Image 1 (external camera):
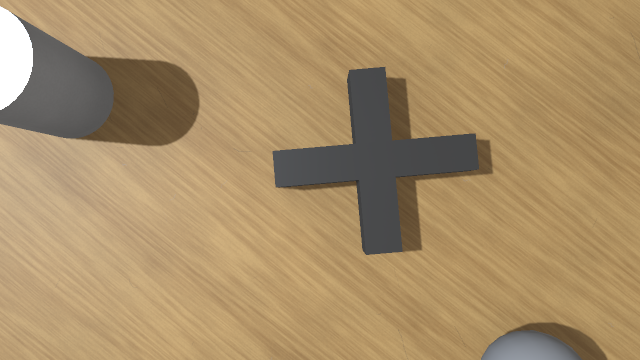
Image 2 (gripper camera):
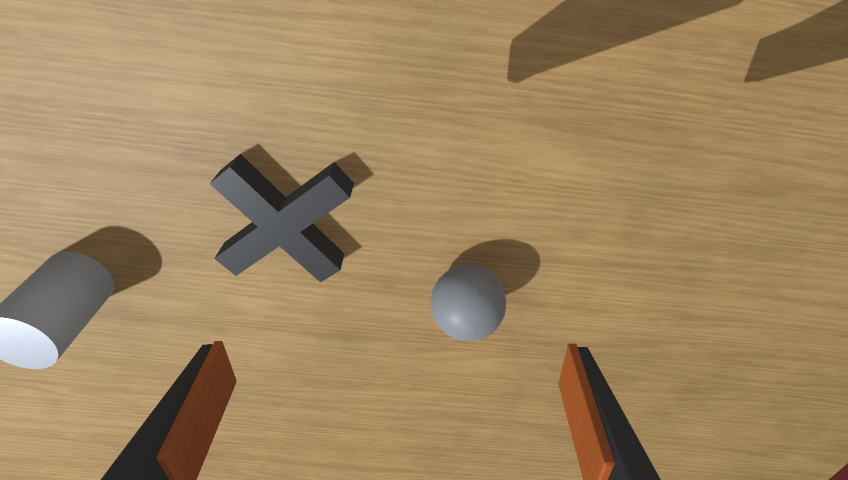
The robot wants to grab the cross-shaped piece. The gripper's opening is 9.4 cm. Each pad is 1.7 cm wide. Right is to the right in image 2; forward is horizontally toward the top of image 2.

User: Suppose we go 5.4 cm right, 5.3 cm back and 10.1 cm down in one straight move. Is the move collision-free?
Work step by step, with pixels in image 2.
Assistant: Path of the gripper's tip: (395, 362) to (515, 279)
Height above the table: 12.7 cm to 2.7 cm
Nothing is in the way.
Answer: Yes
